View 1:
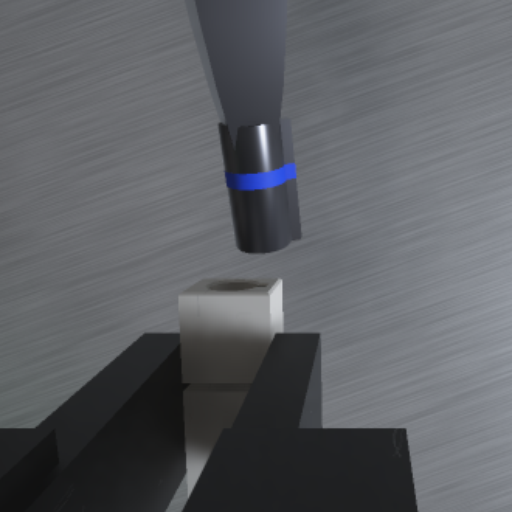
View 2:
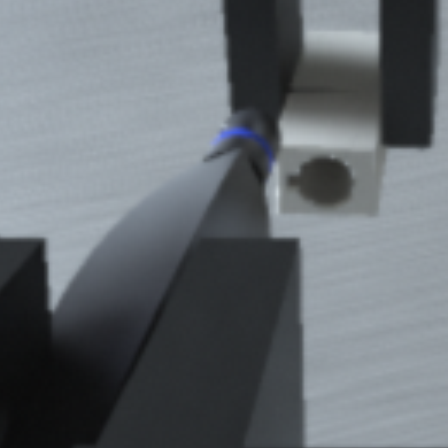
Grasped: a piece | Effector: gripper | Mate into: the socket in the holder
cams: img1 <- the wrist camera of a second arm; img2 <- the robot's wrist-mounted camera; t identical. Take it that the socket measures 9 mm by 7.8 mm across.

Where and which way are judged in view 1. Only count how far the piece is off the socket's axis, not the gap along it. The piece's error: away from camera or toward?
Toward the camera.
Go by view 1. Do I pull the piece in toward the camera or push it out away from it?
Push it out away from the camera, 13.8 mm.
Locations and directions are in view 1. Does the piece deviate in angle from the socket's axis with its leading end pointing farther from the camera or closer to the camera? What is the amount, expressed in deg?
Farther, 13 deg
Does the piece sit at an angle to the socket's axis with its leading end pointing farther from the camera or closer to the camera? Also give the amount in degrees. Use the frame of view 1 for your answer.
Farther, 13 deg
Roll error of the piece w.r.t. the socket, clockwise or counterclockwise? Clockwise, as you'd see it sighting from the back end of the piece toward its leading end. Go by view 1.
Counterclockwise
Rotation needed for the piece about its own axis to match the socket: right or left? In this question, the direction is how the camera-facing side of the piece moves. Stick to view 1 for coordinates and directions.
Left
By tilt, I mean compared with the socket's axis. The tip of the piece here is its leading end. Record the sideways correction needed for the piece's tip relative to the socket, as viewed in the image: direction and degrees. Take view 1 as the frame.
Left, 6°
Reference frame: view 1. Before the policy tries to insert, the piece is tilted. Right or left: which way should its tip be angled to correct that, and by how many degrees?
Left, 6 degrees
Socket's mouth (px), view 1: (233,284)
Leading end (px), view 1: (264,243)
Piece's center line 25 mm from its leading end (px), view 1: (239,46)
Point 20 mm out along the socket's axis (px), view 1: (229,159)
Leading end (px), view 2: (252,137)
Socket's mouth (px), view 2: (325,182)
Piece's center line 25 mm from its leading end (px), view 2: (214,213)
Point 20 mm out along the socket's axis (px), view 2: (304,277)
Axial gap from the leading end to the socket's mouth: 8.5 mm
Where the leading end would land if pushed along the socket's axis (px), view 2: (263,102)
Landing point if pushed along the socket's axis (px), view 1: (265,304)
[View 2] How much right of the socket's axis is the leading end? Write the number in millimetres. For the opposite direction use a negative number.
-10.7
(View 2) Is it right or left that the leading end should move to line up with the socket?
Right
